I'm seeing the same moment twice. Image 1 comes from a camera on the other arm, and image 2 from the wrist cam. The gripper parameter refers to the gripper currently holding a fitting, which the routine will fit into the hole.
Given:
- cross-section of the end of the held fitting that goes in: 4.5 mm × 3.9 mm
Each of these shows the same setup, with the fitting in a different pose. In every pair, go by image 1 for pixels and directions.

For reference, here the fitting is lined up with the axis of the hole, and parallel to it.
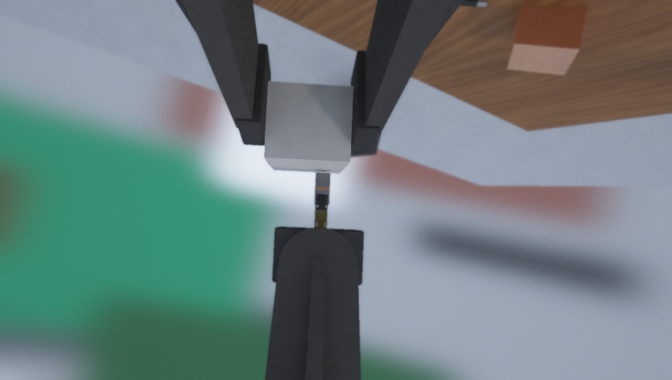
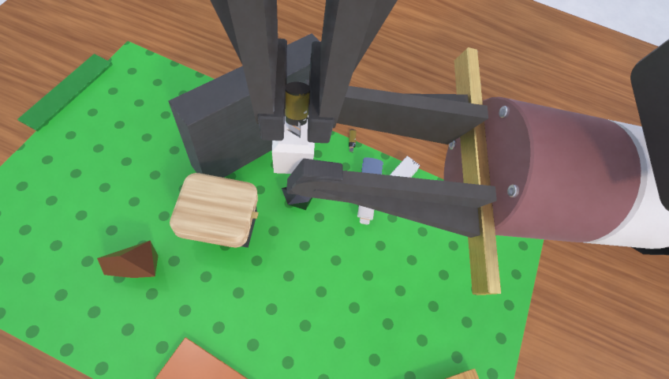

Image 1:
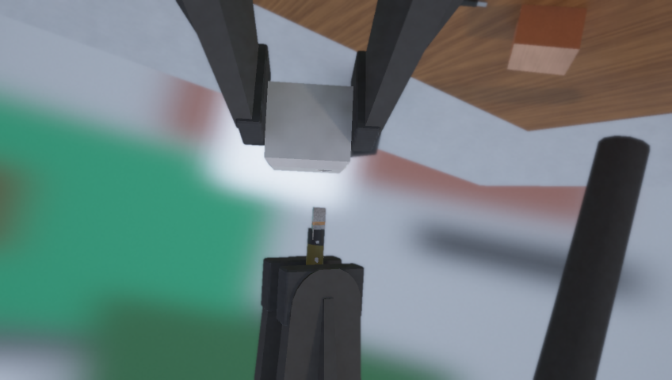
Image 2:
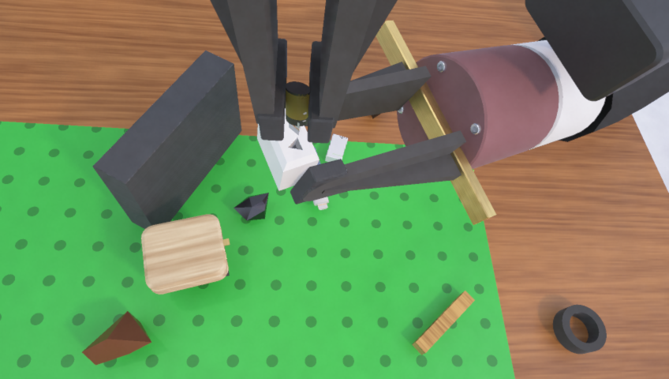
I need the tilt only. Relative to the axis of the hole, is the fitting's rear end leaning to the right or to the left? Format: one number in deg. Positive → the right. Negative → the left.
-1

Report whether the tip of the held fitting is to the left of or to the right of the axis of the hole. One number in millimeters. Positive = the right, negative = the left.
-1.1

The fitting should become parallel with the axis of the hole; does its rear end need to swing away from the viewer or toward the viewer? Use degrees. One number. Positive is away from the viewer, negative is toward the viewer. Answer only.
-5

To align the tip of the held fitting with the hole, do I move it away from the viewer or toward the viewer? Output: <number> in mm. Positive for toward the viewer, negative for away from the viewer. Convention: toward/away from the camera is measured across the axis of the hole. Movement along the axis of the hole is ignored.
0.7

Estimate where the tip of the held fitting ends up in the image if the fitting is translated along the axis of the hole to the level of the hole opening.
(319, 170)

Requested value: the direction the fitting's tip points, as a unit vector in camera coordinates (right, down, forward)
[0.06, -1.00, -0.01]

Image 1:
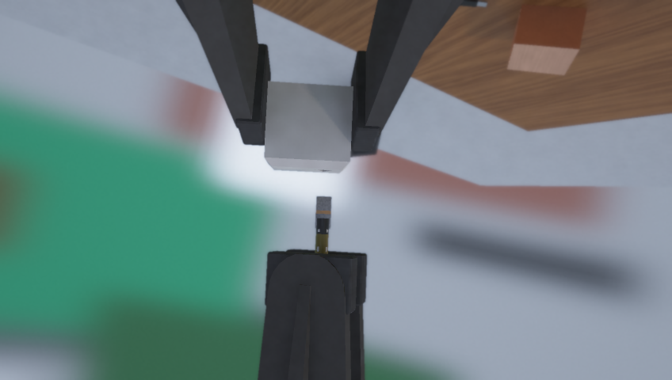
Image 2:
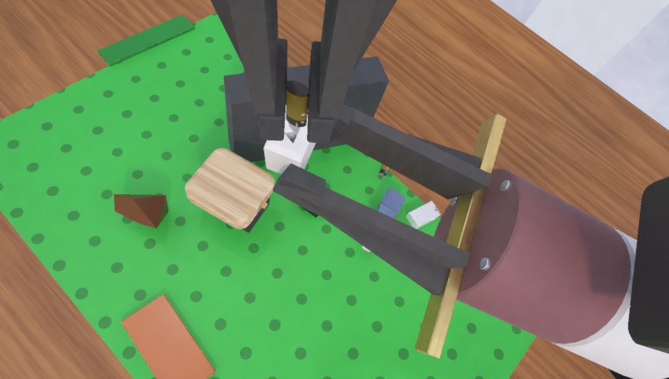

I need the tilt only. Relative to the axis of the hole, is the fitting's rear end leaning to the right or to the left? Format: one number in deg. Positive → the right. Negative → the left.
0

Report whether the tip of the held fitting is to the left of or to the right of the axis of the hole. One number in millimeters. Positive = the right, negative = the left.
0.6

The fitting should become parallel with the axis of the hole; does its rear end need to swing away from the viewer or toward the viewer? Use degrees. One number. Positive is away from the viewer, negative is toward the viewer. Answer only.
0

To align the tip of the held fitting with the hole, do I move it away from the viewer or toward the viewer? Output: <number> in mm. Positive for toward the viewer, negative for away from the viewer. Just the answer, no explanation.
-1.5

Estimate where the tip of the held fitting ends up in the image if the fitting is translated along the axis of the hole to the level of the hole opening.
(325, 170)

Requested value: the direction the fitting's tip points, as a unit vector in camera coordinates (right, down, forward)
[0.04, -1.00, 0.08]

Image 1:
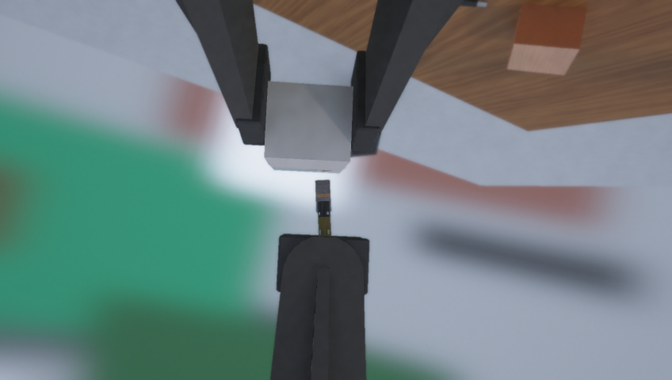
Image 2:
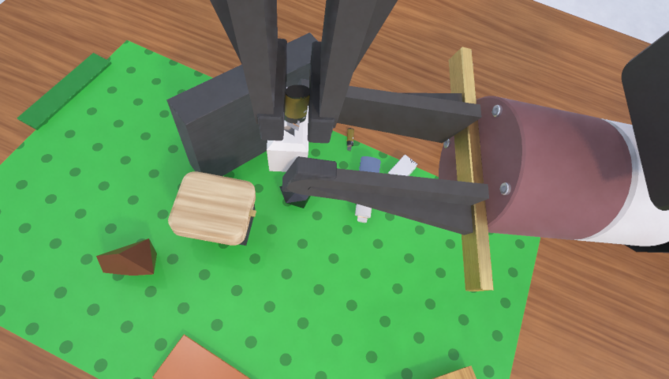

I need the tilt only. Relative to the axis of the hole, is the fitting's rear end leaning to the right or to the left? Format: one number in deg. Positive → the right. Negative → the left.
5

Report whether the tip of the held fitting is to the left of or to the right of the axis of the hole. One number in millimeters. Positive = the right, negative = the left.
0.0

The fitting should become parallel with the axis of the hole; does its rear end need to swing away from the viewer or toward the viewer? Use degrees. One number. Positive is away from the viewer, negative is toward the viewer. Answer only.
1

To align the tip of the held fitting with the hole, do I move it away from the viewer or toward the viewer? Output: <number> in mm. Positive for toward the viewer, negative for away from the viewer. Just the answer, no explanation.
-1.3

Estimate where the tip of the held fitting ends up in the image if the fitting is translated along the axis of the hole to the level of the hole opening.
(323, 170)

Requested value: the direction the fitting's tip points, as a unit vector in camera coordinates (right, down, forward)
[-0.05, -0.99, 0.10]

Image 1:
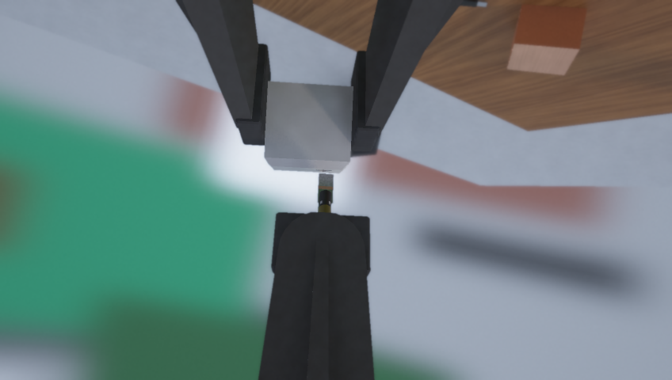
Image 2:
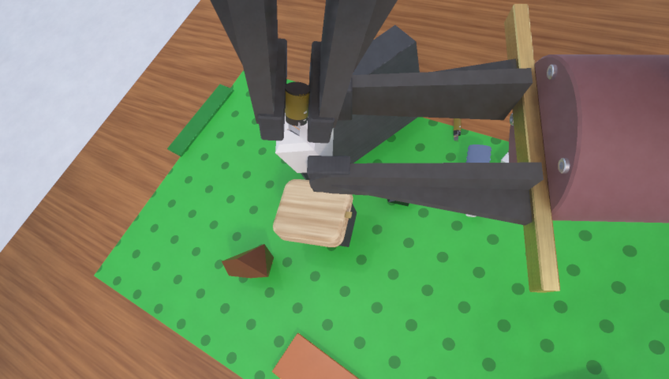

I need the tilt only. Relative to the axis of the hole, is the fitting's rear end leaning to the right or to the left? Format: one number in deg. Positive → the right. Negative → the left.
0

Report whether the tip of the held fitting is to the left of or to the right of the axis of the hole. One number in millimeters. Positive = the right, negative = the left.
0.9

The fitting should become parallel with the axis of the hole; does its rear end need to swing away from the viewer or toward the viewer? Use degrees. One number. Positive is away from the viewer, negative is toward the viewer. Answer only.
21

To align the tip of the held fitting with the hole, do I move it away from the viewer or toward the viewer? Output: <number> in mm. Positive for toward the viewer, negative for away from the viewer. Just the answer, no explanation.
-0.8

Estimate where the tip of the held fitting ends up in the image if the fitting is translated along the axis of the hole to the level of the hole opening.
(326, 170)

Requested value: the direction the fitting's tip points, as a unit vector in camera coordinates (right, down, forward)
[0.02, -0.90, 0.44]

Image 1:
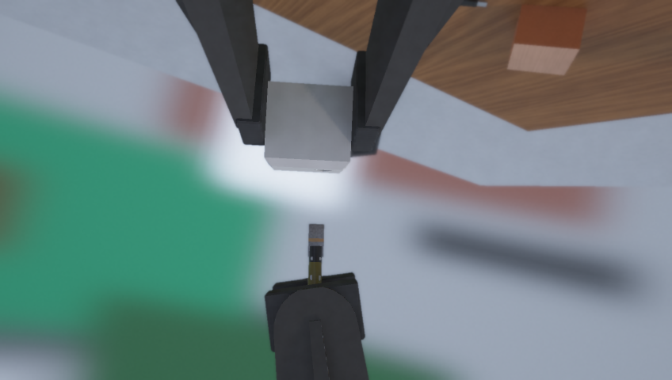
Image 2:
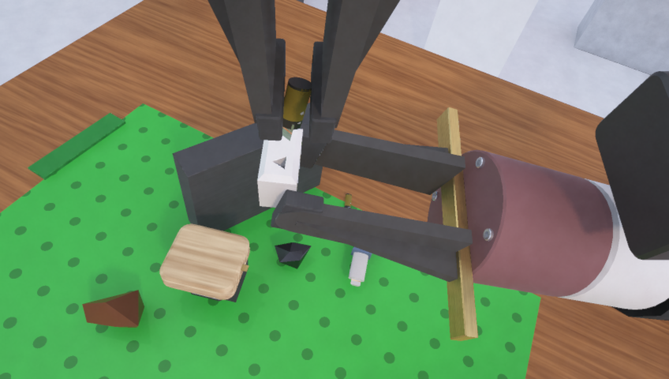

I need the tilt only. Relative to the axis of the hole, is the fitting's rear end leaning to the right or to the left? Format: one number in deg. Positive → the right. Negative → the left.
1

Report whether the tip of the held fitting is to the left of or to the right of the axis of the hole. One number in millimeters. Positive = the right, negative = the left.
-1.3

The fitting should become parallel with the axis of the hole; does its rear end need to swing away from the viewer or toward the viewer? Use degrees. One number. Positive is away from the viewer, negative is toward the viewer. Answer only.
7

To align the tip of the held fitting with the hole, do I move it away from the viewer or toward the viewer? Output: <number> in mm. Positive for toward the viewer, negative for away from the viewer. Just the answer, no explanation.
-1.7

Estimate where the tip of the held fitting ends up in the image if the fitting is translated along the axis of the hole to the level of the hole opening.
(318, 169)

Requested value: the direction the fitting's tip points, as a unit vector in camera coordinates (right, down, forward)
[0.02, -0.98, 0.20]
